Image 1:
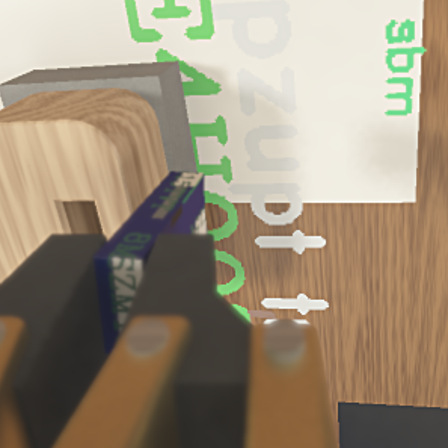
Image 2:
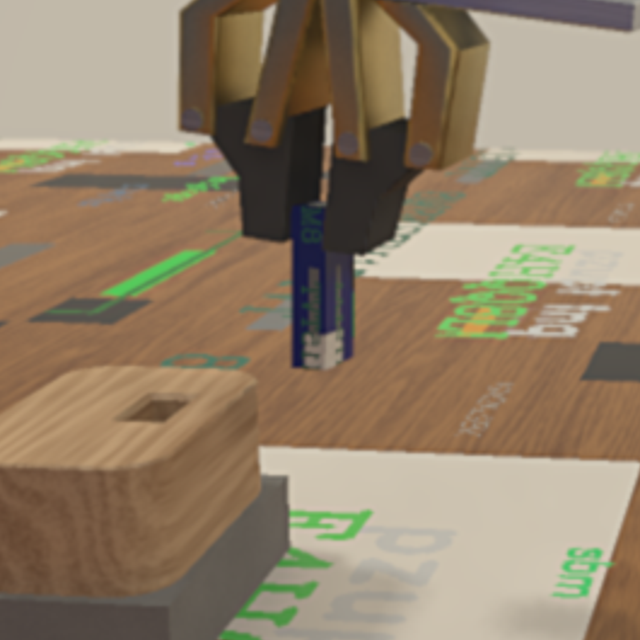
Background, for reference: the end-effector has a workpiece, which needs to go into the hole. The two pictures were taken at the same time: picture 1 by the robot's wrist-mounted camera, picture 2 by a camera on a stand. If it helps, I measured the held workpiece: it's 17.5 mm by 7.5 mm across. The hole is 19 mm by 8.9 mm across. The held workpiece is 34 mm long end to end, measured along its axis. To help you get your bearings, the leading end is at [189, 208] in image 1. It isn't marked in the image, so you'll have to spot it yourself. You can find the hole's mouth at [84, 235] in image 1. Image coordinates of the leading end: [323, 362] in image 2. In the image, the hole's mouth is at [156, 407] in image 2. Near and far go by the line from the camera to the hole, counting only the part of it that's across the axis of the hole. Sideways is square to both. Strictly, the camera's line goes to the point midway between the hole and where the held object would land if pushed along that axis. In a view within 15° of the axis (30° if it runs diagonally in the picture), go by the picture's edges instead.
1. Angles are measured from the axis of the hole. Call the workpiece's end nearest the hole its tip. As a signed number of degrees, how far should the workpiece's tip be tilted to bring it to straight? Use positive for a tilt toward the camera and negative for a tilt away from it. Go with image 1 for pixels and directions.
+4.4°
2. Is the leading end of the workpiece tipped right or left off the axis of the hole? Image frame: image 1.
right
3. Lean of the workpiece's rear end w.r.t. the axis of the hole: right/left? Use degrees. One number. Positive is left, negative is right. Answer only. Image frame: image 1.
+3.5
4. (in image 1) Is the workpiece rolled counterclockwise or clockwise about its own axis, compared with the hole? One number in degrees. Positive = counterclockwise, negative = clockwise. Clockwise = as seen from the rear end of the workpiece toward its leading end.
-5.2
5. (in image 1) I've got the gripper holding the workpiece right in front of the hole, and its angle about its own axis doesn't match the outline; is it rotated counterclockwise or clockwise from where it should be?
It's rotated 5.2° clockwise from where it should be.
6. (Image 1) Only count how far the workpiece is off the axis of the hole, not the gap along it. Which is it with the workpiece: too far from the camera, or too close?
Too close to the camera, 30.3 mm.
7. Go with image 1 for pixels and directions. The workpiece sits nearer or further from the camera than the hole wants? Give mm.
Nearer, 30.3 mm.
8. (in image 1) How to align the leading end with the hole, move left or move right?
left
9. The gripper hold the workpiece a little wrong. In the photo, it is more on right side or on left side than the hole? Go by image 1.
Right side
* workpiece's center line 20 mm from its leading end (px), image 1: [155, 258]
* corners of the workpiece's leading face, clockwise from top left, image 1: [171, 170], [204, 172], [206, 244], [175, 241]
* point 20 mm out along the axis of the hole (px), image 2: [151, 312]
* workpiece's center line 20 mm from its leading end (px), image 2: [323, 268]
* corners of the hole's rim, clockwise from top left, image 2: [117, 419], [152, 393], [192, 395], [160, 420]
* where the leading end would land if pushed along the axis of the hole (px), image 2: [324, 396]
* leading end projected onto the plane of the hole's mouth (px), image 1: [198, 191]
